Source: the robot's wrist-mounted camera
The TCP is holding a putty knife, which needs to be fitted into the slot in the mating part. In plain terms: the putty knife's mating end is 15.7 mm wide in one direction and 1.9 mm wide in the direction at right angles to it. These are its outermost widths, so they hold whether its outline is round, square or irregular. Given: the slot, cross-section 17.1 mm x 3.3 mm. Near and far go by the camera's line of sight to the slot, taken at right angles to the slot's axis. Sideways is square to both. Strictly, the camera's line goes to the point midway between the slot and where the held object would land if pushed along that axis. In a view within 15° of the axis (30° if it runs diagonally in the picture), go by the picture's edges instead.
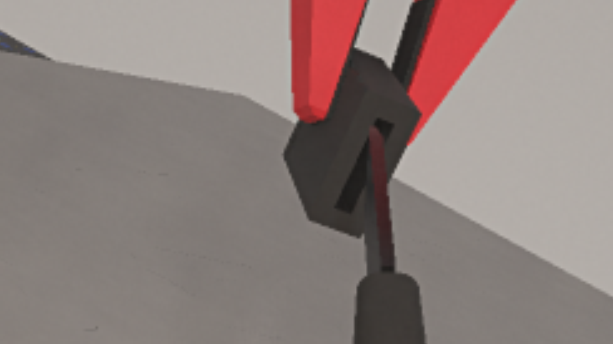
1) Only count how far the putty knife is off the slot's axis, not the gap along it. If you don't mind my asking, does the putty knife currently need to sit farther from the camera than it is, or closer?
farther
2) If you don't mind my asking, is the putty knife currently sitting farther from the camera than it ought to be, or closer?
closer
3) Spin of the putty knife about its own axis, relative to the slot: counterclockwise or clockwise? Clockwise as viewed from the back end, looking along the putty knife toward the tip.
Counterclockwise
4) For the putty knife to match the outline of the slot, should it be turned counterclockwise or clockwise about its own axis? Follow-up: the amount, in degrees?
Clockwise, 24°
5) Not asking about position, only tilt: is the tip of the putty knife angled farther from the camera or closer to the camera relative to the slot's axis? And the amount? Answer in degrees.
Closer, 3°
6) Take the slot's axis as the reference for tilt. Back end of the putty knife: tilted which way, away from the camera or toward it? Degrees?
Away from the camera, 3°
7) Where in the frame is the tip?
[370, 158]
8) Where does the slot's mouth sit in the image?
[363, 166]
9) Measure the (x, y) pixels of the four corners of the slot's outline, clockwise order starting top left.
[377, 117], [394, 124], [351, 214], [333, 207]
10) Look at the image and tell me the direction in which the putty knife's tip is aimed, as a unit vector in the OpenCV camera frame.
[0.00, -0.63, 0.78]
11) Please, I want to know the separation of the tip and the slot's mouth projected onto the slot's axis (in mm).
12.6 mm
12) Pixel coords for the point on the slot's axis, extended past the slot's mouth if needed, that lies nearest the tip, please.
[379, 194]
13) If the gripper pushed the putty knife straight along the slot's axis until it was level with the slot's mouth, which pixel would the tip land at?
[355, 131]
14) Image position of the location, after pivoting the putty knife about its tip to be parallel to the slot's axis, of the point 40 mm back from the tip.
[431, 265]
